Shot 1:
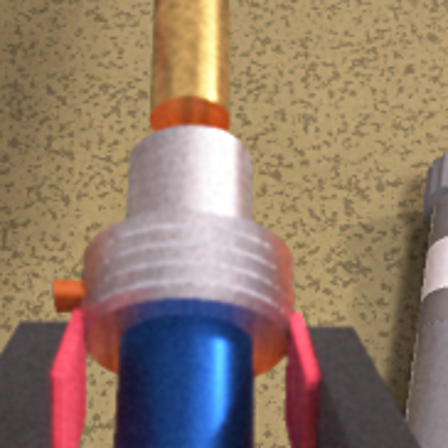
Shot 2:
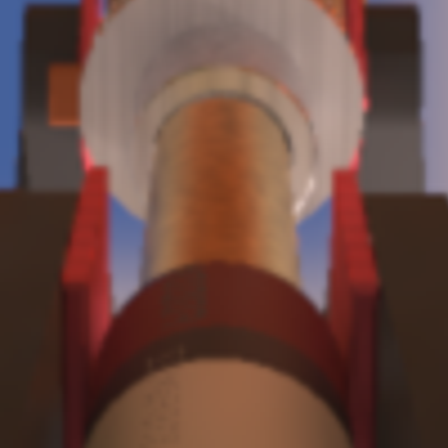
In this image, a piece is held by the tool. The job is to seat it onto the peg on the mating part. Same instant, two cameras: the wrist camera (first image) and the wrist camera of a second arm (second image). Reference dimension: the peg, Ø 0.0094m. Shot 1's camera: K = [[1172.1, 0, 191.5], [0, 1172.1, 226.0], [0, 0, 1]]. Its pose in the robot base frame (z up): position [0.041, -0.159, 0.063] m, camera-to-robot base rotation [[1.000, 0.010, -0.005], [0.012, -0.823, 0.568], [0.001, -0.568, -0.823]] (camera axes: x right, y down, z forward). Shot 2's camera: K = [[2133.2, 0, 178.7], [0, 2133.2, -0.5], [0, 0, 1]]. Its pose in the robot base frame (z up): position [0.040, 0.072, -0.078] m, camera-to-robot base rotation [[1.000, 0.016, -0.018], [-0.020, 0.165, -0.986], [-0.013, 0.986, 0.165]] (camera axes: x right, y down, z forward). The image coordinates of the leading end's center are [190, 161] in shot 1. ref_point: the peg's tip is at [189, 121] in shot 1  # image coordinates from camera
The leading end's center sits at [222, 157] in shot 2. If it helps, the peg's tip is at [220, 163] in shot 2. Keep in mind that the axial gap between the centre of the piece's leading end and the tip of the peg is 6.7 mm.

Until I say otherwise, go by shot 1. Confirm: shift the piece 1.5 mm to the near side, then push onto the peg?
Not yet. That move goes the wrong way. Move the piece 1.5 mm to the far side. Then slide it straight on.
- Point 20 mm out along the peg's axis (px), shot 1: [187, 270]
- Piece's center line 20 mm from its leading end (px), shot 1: [187, 319]
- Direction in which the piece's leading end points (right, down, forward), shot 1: [0.02, -0.85, 0.53]
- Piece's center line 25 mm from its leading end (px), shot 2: [220, 73]
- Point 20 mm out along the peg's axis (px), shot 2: [221, 91]
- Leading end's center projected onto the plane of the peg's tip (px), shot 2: [222, 184]
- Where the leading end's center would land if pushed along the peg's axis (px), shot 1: [191, 113]
